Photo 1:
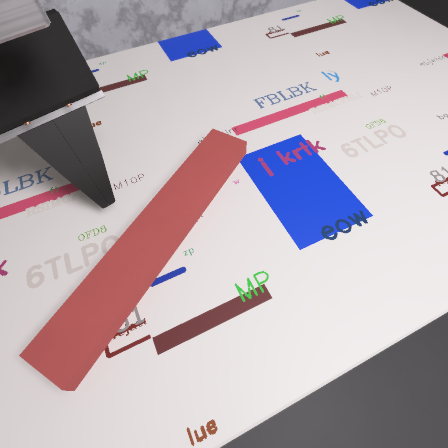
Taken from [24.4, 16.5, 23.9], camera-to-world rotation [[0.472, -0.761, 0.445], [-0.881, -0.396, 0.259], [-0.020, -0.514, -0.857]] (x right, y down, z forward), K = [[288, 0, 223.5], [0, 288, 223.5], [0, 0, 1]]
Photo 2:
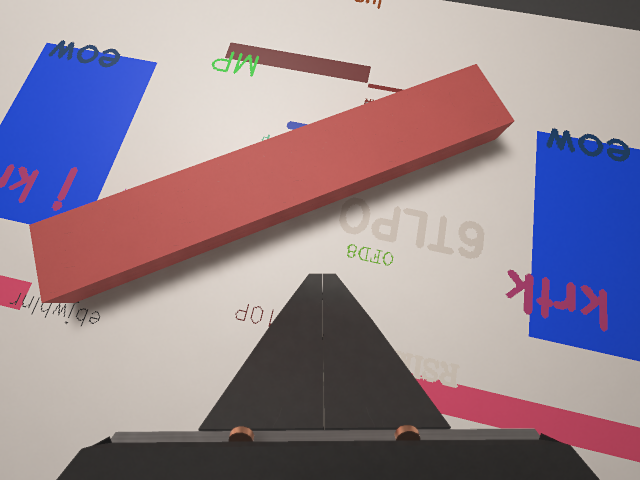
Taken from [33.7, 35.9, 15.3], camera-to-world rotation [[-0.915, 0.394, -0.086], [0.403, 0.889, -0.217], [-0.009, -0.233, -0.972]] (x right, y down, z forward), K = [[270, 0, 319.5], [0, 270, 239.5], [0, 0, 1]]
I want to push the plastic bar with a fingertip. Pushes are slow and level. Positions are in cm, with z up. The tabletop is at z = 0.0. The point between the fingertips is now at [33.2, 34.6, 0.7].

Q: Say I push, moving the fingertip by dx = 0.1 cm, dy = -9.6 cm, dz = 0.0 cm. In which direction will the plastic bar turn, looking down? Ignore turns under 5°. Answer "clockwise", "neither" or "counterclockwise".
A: clockwise

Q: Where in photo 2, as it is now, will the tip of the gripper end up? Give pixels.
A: [257, 135]

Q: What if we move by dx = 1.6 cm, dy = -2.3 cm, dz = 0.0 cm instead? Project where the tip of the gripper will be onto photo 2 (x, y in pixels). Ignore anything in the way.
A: [279, 252]
